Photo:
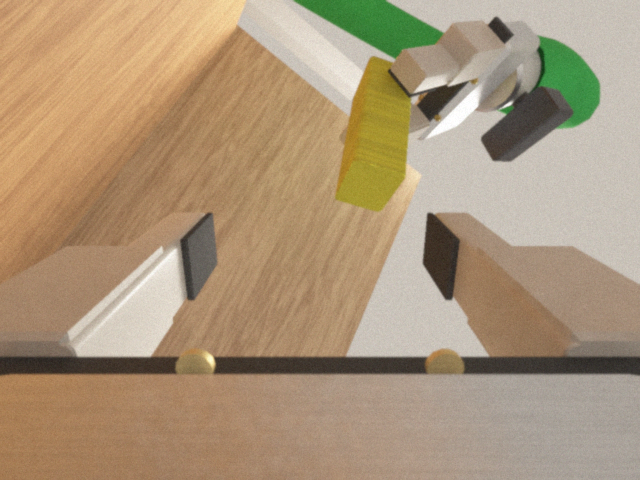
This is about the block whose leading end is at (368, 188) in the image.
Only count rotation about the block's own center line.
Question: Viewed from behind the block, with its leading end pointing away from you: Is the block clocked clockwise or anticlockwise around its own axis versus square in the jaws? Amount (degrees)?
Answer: Clockwise, 12 degrees

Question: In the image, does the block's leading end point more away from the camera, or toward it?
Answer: Toward

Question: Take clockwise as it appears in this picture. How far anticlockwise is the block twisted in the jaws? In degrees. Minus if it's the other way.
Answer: 12

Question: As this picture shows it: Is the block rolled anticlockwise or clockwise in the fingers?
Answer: Anticlockwise

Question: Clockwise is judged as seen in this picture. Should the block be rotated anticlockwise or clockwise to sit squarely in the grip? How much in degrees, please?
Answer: Clockwise, 12 degrees
